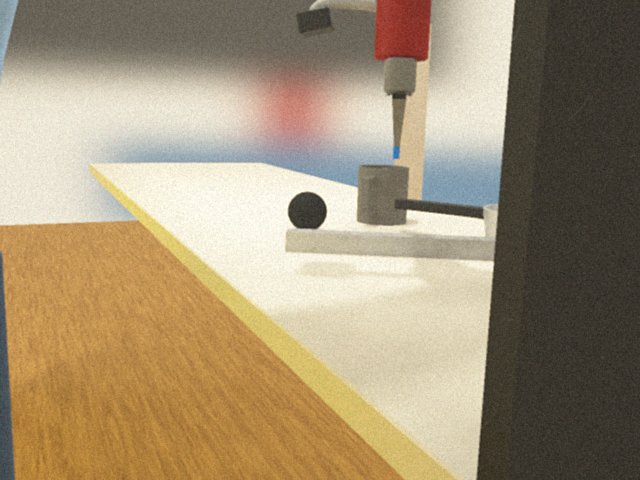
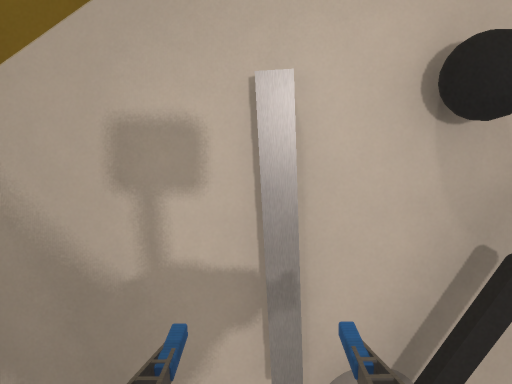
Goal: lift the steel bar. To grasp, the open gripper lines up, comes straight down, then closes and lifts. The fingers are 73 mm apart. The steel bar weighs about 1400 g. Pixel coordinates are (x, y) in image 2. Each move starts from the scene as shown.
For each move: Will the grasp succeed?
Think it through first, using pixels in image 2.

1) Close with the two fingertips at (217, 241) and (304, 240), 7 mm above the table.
Way in: clear.
The fingers overlap it by 18 mm from their tips.
Width at the pads: 27 mm
Once gripped, the pads press on it head-on.
Weight: about 1400 g
Center of mass: (280, 243), 0 mm horizontally from the middle of where it's gripped
The pads can hold that.
Answer: Yes

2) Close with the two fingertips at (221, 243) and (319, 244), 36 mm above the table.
Way in: clear.
Between the pads: nothing. They close 11 mm short of it.
Answer: No
